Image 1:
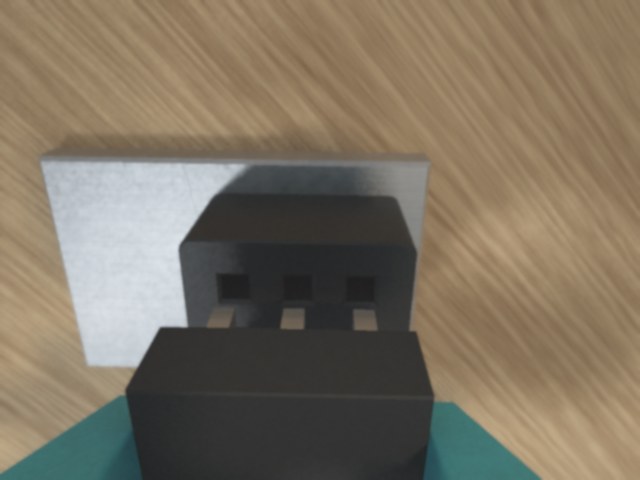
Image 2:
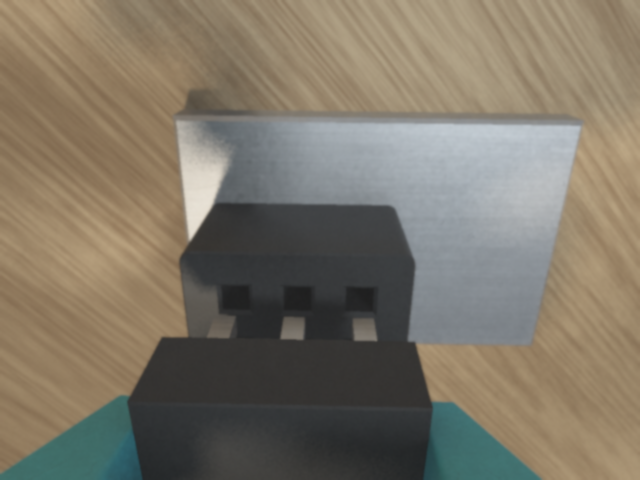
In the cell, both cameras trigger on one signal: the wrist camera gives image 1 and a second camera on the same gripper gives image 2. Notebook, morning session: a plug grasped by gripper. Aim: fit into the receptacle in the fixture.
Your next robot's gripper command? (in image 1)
It's lined up and straight, so push it straight in.
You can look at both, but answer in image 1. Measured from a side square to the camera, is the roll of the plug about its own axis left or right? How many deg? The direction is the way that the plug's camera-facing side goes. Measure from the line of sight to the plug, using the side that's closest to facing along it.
left, 6 degrees
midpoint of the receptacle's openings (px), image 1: (297, 316)
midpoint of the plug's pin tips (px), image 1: (294, 345)
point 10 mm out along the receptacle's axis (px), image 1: (294, 348)
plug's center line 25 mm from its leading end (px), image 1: (282, 461)
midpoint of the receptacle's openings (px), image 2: (297, 326)
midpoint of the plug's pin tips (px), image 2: (294, 353)
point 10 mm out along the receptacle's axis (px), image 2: (294, 359)
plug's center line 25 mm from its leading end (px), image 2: (282, 470)
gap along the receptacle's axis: 9 mm
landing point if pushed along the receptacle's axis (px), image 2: (297, 325)
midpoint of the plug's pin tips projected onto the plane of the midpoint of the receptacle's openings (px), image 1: (297, 318)
